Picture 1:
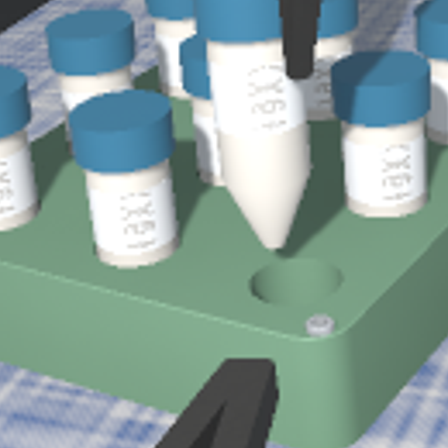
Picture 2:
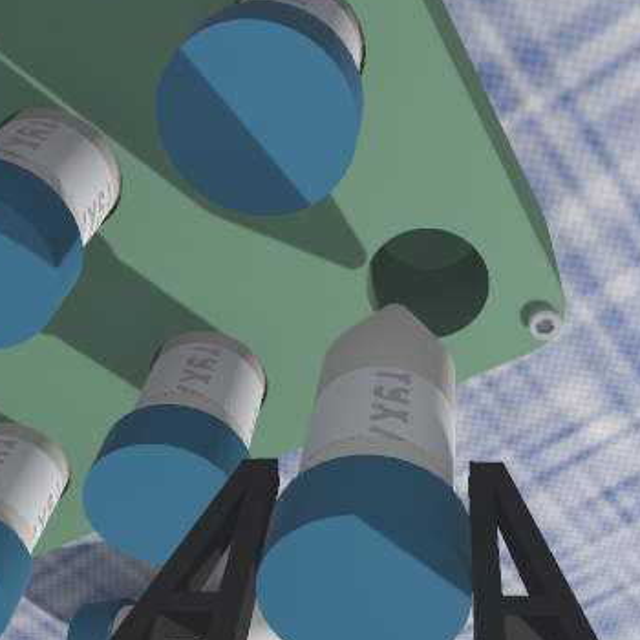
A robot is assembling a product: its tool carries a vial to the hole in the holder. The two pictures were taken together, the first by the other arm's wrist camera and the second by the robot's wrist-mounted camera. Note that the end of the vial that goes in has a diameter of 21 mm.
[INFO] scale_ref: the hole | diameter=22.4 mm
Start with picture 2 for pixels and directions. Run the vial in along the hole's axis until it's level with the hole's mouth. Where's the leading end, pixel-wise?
(397, 293)

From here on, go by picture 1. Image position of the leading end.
(274, 243)

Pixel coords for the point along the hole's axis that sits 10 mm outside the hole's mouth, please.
(292, 244)

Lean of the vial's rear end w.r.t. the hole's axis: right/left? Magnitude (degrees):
1° left

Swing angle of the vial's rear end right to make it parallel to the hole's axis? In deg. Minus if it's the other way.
1

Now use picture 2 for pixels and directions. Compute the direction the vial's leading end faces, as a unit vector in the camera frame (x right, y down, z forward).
[0.01, -0.53, 0.85]

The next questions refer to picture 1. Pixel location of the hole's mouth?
(295, 281)

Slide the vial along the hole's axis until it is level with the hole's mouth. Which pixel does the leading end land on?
(277, 275)

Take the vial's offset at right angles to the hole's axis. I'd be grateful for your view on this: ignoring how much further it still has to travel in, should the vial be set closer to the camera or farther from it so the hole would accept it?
closer

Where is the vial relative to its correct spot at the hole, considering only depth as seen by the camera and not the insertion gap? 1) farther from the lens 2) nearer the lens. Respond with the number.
1

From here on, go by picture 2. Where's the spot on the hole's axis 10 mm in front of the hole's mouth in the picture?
(426, 312)

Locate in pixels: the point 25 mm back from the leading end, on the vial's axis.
(386, 398)

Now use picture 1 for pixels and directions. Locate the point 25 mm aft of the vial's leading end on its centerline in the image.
(263, 146)

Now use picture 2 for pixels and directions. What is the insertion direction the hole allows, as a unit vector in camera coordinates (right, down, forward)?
[0.00, -0.52, 0.85]

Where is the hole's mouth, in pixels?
(427, 285)

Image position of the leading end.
(395, 316)

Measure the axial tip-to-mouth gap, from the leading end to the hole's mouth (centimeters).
0.8

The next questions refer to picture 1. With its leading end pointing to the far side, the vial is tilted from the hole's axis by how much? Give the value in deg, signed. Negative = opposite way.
-1

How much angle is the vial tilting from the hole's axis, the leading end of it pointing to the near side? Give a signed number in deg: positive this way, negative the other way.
1
